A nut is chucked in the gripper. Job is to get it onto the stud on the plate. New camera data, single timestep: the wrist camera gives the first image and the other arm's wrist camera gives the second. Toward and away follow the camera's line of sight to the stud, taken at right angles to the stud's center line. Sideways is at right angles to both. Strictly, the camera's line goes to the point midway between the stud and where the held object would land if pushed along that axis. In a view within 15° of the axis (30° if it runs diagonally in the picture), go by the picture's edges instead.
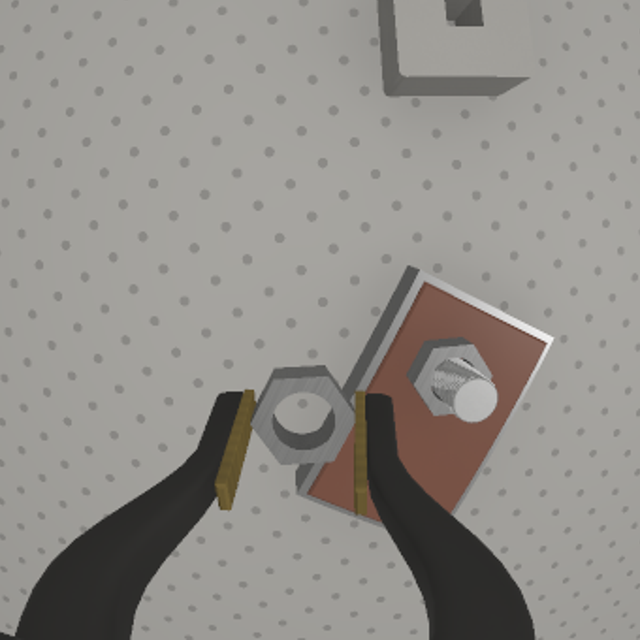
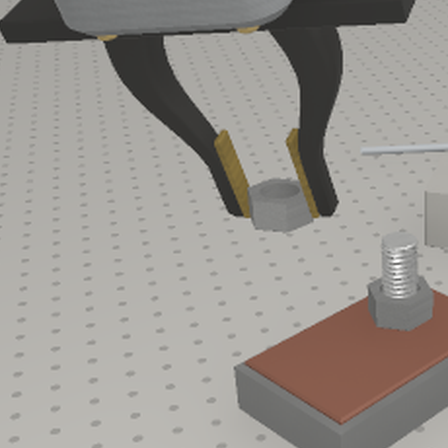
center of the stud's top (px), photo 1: (475, 401)
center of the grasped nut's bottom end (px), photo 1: (302, 407)
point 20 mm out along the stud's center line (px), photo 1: (514, 436)
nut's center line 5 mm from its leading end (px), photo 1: (303, 415)
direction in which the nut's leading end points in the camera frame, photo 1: [-0.11, 0.08, 0.99]
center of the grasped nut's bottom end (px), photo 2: (281, 219)
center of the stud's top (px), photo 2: (399, 239)
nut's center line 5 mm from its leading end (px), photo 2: (280, 202)
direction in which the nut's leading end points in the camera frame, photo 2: [-0.02, 0.89, 0.46]
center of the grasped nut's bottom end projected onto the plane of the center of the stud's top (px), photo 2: (281, 222)
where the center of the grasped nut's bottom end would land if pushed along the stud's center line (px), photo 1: (302, 405)
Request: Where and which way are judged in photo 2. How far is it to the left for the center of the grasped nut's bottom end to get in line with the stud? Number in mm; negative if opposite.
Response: -31.4
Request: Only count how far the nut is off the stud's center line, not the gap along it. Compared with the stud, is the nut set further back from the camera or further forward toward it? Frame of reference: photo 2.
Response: Further back
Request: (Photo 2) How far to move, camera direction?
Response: 13.1 mm toward the camera.
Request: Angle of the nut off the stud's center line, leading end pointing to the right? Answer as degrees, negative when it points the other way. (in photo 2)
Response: -1
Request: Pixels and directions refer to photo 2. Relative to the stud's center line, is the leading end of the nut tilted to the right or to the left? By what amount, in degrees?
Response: left, 1 deg
